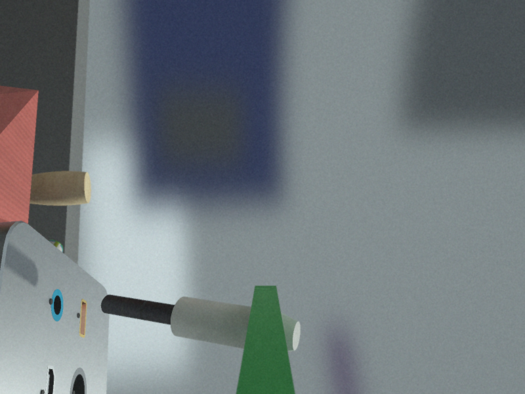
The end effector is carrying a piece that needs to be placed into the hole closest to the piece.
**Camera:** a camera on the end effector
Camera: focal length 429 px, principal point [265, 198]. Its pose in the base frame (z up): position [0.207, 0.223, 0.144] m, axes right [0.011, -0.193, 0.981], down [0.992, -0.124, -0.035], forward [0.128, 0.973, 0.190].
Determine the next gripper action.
Tilt the piece's tail end 12° toward the top of the picture and 24° to the far side, pivoting on its tip. Move the piece 1 mm toward the top of the picture. Then slide it straight in.
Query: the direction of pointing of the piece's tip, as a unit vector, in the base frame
[-0.02, 0.52, -0.85]
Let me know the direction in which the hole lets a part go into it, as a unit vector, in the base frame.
[0.05, 0.08, -1.00]
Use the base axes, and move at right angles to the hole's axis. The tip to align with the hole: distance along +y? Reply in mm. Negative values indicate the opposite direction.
1
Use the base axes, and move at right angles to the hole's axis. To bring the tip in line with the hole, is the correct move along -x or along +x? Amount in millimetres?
-x, 1 mm
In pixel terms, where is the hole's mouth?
[57, 305]
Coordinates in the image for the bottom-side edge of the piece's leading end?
[104, 310]
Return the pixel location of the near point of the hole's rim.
[53, 305]
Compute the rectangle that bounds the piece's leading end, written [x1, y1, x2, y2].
[100, 296, 109, 310]
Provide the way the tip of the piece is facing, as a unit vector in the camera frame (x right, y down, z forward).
[-0.94, -0.05, 0.34]
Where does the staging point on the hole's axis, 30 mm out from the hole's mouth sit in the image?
[146, 296]
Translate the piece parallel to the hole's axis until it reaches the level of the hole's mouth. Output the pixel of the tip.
[57, 308]
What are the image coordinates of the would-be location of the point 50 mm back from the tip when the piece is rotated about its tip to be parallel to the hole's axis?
[249, 289]
